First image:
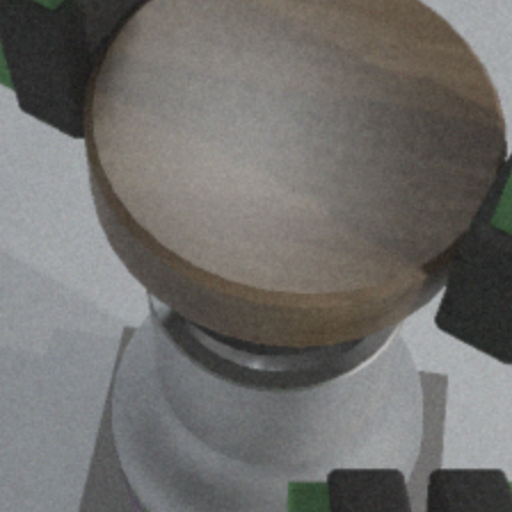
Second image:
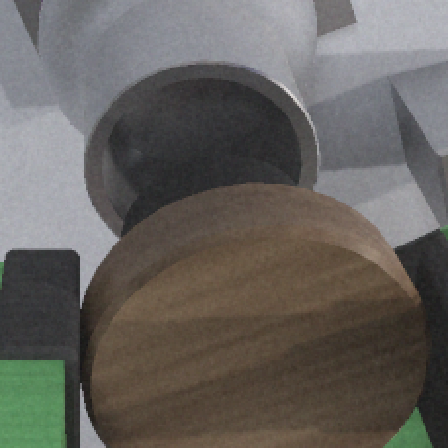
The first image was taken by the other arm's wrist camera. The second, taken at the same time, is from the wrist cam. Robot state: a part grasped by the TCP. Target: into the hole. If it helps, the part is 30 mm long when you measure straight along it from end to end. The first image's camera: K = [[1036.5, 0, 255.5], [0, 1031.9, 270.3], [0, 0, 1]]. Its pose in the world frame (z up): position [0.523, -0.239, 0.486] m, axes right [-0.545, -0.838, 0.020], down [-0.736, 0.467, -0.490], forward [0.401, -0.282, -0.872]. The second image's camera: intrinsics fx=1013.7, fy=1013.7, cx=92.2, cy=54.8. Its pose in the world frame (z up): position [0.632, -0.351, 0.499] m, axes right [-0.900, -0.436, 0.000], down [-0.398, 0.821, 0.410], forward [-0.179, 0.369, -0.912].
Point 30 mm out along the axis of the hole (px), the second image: (223, 282)
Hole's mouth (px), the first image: (279, 267)
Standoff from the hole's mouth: 13 mm
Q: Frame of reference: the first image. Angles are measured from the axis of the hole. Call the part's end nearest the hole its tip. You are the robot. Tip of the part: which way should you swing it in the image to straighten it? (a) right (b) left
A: a
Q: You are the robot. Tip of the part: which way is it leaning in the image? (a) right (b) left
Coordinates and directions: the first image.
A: b
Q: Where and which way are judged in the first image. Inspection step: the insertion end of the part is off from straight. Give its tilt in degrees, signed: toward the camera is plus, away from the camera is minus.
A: -2°
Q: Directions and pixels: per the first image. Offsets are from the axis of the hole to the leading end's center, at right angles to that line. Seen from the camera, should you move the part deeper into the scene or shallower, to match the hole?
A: Deeper
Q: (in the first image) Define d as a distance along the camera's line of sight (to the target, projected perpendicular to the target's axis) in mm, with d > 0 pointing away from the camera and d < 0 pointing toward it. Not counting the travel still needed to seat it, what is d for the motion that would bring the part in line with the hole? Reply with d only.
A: 5
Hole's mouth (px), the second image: (201, 168)
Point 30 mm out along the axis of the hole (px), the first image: (289, 141)
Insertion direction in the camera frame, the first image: [-0.02, 0.49, 0.87]
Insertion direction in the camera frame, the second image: [0.00, -0.41, 0.91]
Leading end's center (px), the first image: (272, 251)
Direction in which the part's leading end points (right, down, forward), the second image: [-0.06, -0.41, 0.91]
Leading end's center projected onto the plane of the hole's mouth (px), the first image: (269, 297)
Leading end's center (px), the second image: (217, 238)
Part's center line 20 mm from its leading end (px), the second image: (243, 324)
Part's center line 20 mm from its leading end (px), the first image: (288, 166)
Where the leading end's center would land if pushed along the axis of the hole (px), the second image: (208, 194)
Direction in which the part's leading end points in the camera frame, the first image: [-0.07, 0.46, 0.88]
